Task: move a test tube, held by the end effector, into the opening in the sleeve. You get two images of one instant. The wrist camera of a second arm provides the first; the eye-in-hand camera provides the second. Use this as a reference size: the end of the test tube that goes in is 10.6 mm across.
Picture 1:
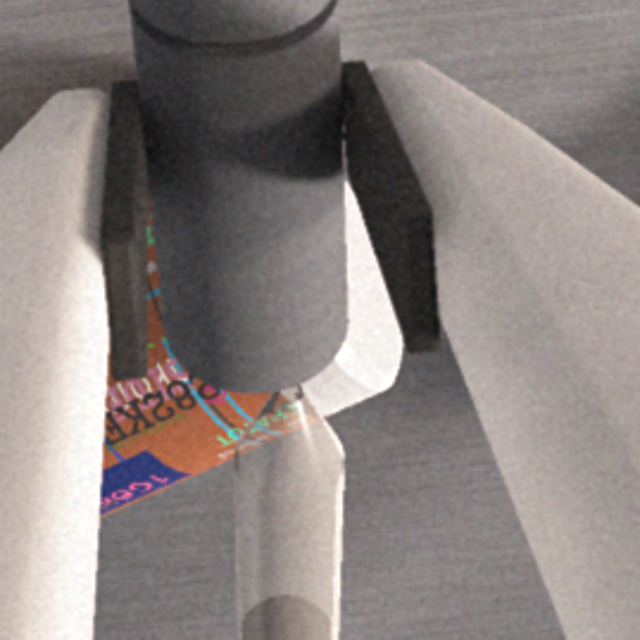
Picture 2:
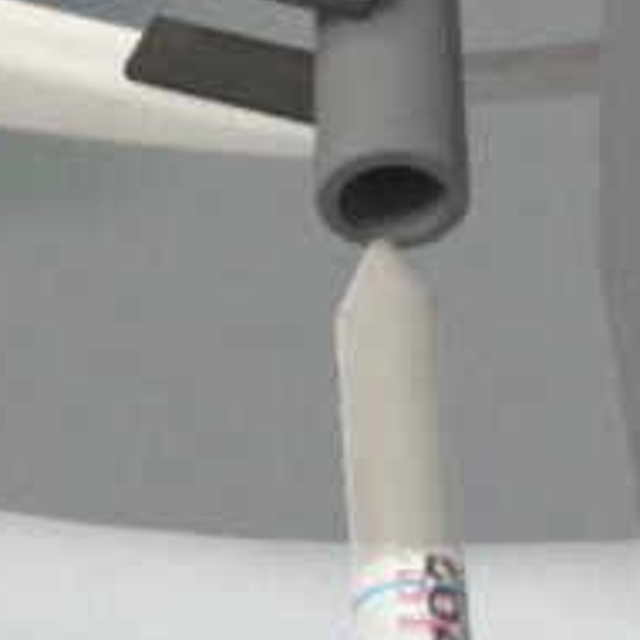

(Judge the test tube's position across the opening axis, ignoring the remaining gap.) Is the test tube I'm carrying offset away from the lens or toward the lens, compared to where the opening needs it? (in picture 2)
It's offset toward the lens.
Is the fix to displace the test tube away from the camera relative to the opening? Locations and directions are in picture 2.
Yes
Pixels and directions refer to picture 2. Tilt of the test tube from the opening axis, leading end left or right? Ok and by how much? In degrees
Left, 3°
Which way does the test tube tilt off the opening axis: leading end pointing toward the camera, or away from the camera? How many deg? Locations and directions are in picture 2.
Toward, 2°
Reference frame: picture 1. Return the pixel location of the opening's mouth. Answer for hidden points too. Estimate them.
[256, 322]
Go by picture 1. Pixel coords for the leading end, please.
[289, 392]
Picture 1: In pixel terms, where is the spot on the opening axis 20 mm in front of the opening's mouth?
[266, 469]
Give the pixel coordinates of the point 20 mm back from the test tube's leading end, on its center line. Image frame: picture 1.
[288, 525]
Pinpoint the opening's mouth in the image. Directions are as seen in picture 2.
[392, 202]
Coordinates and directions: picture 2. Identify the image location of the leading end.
[382, 246]
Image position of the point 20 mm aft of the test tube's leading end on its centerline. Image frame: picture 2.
[395, 404]
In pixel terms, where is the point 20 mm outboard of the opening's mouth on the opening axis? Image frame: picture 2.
[396, 349]
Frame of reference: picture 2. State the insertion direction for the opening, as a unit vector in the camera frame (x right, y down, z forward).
[-0.03, -0.84, 0.55]
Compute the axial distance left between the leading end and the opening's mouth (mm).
8.2 mm
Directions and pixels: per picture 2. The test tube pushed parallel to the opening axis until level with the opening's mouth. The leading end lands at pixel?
[381, 187]
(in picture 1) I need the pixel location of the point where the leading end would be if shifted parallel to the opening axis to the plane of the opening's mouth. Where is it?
[285, 329]
